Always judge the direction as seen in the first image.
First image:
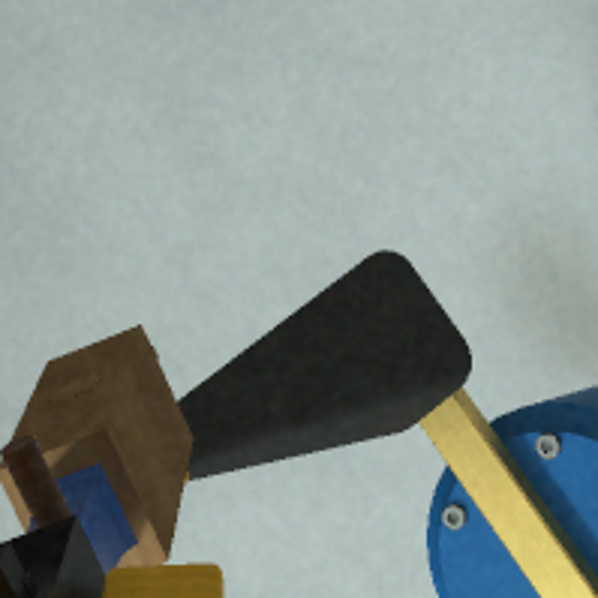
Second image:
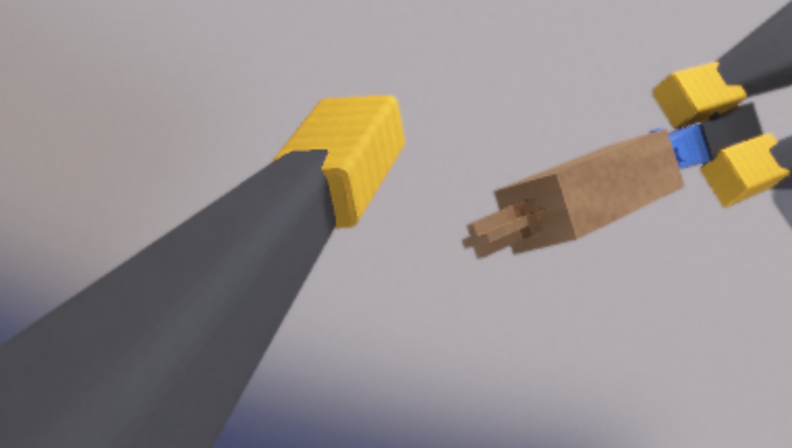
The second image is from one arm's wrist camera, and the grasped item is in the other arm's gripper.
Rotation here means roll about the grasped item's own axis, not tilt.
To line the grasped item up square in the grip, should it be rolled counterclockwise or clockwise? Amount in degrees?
Clockwise, 20 degrees

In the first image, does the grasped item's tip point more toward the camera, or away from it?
Away

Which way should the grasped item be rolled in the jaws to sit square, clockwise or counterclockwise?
Clockwise
